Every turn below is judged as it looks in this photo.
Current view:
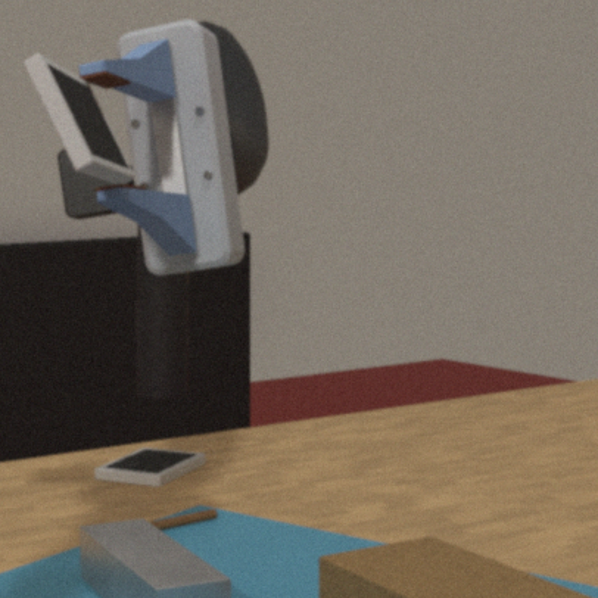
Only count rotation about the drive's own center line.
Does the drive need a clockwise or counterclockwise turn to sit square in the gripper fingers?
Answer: clockwise
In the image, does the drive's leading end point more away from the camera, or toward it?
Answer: toward
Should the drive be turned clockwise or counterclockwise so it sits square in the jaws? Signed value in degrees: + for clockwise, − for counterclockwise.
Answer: 19
